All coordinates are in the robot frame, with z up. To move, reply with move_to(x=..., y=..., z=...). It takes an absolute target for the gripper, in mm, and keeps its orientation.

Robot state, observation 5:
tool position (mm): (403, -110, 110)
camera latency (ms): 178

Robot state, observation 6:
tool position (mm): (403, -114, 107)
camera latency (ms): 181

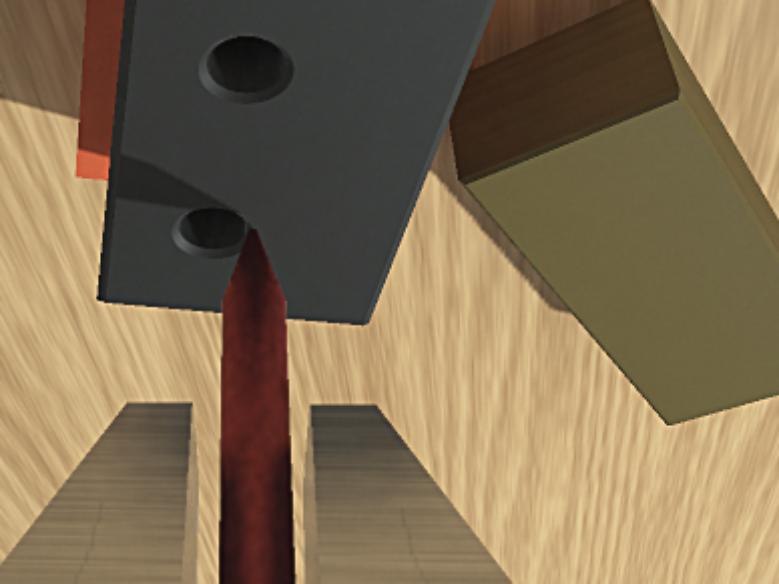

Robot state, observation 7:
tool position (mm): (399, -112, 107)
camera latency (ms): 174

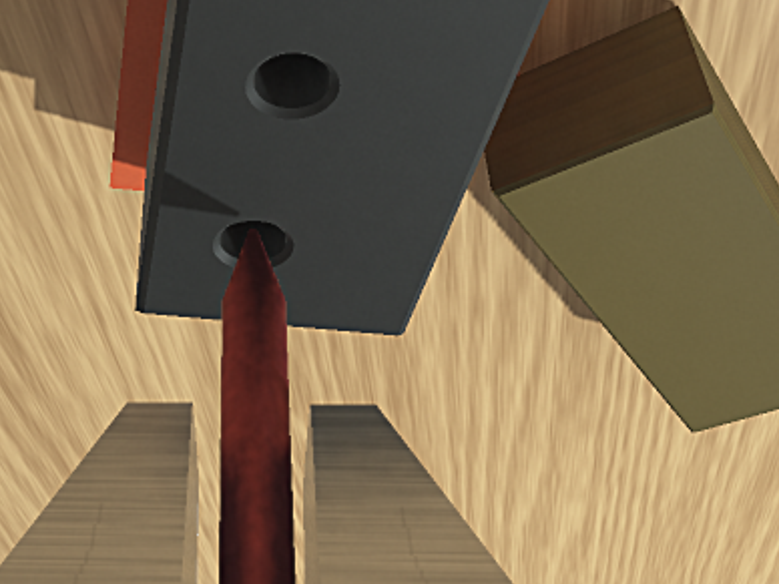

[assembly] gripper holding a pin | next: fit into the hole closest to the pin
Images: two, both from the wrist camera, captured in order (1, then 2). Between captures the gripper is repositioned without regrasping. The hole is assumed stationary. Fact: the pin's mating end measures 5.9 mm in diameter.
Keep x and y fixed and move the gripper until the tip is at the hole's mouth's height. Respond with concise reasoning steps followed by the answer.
Now at (399, -112, 107)
Move by (0, 0, -2)
x: 399 + 0 = 399
y: -112 + 0 = -112
z: 107 - 2 = 105
Final answer: move_to(x=399, y=-112, z=105)
